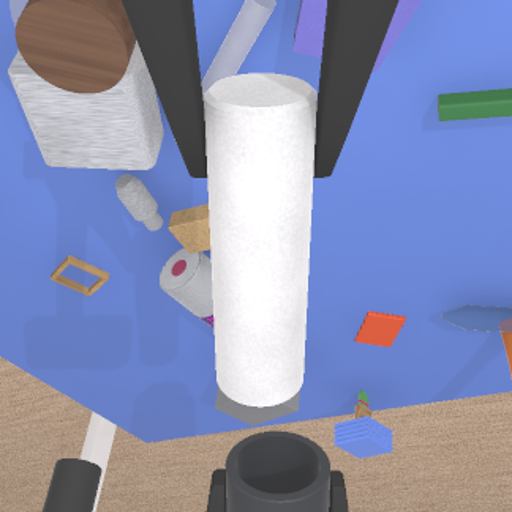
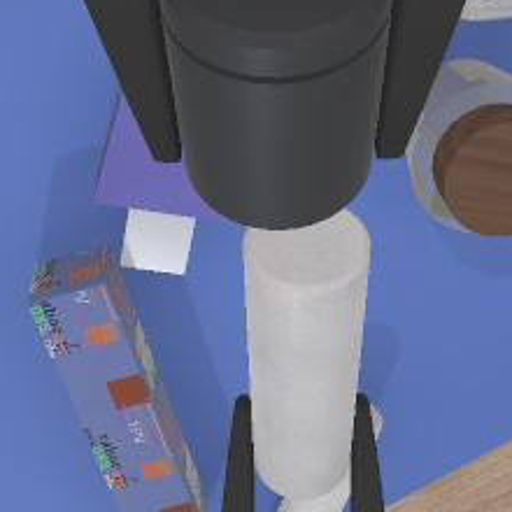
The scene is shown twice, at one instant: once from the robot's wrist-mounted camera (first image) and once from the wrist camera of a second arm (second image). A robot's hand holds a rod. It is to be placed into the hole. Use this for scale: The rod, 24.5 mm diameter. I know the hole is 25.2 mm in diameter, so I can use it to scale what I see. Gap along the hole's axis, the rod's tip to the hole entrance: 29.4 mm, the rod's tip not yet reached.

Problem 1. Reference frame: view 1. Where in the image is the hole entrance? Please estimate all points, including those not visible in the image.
[277, 463]
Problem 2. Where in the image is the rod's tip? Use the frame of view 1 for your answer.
[259, 377]
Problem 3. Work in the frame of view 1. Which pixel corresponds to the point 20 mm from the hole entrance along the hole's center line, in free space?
[278, 406]
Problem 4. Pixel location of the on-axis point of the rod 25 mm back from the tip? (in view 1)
[260, 307]
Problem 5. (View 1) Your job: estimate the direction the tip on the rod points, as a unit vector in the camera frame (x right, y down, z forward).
[0.02, 0.85, 0.52]
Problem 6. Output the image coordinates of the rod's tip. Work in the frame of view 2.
[306, 240]
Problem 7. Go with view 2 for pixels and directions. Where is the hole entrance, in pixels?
[278, 151]
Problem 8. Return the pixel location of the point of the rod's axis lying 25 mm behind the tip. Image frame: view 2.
[304, 318]
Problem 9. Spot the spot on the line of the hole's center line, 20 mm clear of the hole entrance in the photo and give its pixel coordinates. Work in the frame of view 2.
[278, 216]
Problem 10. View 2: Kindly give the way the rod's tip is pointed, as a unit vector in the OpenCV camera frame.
[-0.02, -0.67, -0.75]
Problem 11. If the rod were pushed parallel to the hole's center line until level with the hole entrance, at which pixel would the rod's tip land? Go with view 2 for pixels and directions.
[309, 148]
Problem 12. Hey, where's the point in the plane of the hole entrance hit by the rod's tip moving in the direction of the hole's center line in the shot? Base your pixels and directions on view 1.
[260, 462]
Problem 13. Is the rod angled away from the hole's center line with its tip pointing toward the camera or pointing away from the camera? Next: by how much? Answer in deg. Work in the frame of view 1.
10° away
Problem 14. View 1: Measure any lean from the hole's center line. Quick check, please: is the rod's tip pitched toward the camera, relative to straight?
No
